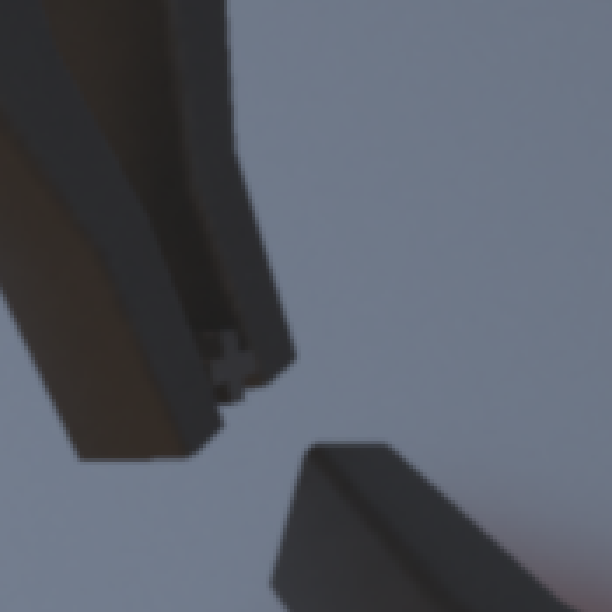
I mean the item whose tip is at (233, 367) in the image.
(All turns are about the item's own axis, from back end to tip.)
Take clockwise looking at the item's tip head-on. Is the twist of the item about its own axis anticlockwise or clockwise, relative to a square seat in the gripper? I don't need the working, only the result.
Clockwise
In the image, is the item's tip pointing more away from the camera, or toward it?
Toward
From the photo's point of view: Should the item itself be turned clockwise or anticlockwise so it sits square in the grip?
Anticlockwise
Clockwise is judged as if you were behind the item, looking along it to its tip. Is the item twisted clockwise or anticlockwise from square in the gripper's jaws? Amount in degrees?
17 degrees anticlockwise
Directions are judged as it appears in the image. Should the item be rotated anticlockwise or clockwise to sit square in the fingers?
Anticlockwise
